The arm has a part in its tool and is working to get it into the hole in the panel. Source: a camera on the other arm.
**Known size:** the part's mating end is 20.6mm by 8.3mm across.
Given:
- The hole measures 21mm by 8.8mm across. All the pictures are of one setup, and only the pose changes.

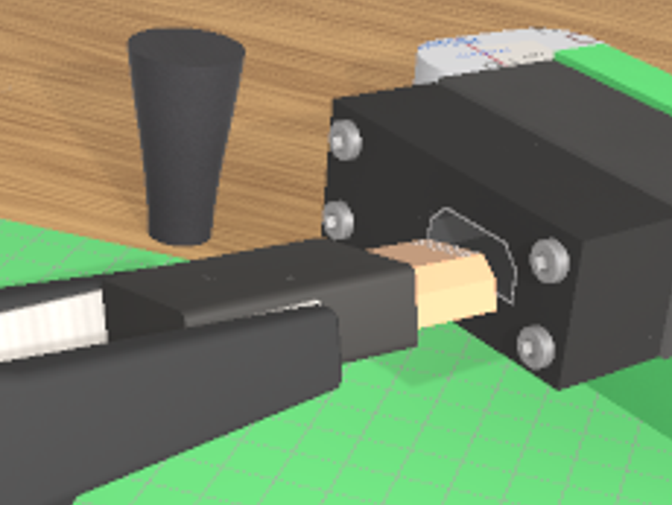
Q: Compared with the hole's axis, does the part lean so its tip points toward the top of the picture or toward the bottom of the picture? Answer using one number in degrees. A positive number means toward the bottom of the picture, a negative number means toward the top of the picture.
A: 2

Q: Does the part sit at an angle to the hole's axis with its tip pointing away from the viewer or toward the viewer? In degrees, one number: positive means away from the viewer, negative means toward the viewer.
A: -3
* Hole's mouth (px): (471,250)

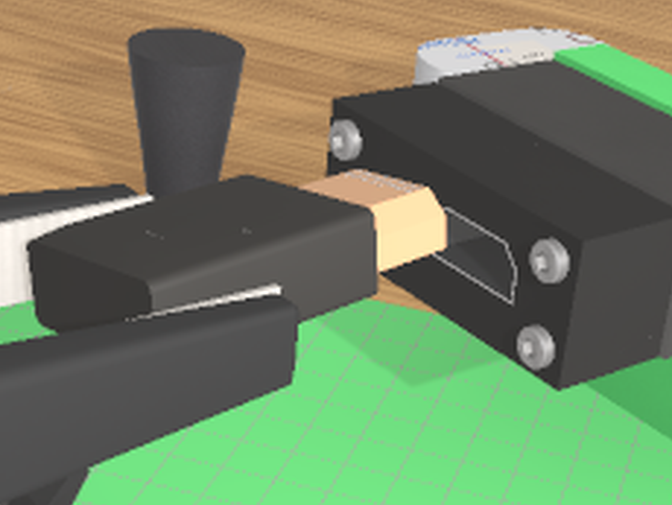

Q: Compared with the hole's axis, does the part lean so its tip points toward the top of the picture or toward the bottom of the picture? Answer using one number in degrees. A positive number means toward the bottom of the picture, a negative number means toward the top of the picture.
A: -4

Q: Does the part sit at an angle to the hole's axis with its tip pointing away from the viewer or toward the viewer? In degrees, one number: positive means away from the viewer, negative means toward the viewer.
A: 6
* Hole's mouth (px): (471,250)

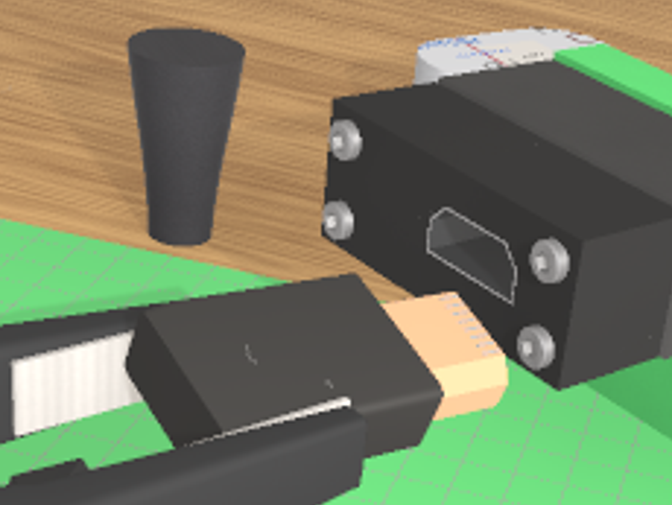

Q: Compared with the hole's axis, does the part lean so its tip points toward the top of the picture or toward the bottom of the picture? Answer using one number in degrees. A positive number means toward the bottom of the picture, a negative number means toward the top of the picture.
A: 4
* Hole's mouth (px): (471,250)

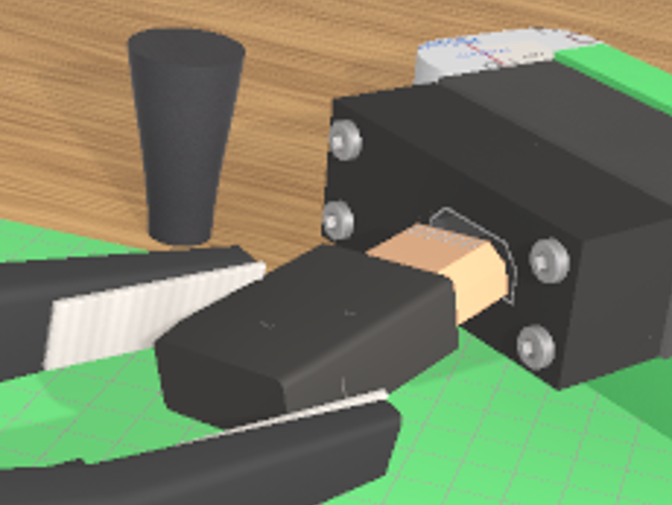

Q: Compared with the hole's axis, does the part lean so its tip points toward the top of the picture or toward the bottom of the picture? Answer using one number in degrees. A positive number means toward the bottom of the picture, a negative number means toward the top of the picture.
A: -12

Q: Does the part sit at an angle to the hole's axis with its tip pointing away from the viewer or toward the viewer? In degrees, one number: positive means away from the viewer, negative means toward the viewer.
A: 7
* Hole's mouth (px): (471,250)

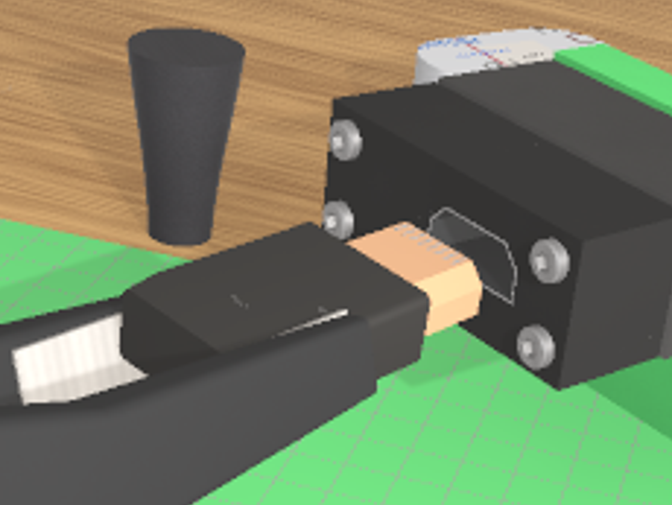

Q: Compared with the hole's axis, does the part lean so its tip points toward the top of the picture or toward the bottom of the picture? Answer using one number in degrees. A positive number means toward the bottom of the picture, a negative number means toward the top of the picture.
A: -5

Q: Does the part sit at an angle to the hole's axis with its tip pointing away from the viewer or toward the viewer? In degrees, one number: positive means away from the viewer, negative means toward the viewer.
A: 7
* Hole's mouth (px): (471,250)

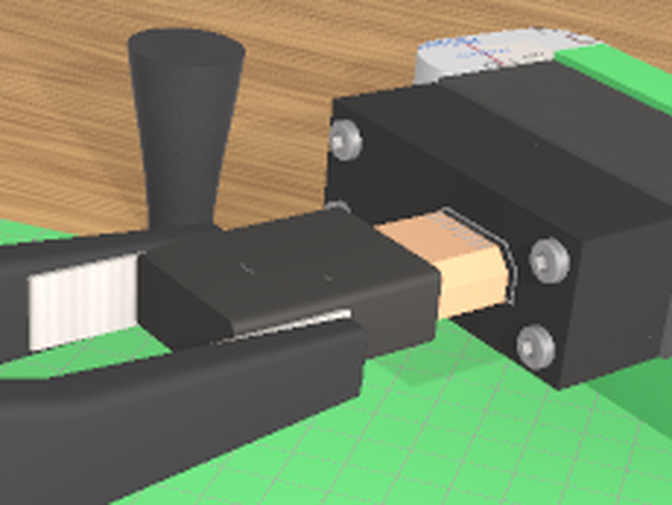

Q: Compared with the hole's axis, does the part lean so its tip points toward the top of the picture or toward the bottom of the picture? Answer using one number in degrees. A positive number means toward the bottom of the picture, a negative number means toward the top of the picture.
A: 0

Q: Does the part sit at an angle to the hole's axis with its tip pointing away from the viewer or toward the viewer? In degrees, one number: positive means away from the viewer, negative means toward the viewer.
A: 0
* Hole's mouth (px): (471,250)

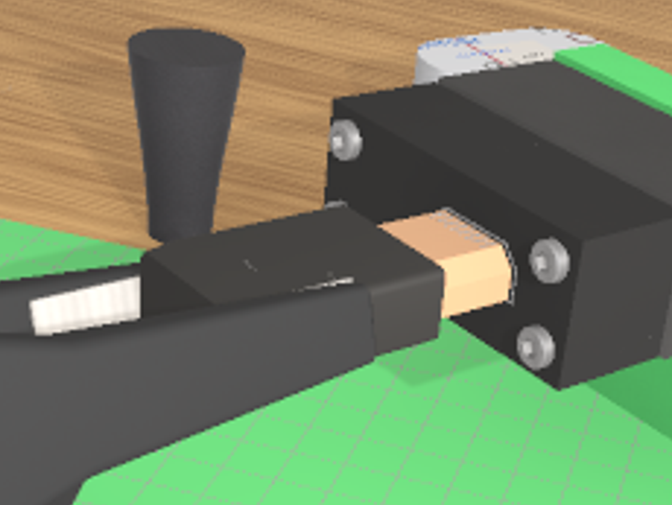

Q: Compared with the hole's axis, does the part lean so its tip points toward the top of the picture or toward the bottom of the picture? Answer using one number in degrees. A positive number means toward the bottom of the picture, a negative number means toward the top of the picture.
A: 0

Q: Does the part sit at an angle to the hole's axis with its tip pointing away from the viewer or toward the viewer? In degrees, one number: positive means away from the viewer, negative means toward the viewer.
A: 0
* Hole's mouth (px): (471,250)

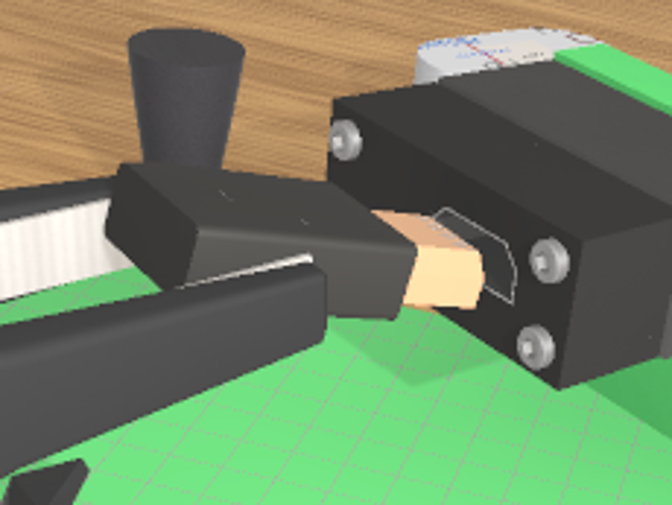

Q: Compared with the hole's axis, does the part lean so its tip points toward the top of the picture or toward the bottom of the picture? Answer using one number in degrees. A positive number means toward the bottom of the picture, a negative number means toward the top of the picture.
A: 15

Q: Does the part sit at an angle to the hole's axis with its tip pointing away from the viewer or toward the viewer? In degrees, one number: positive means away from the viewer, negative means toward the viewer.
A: 2
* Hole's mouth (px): (471,250)
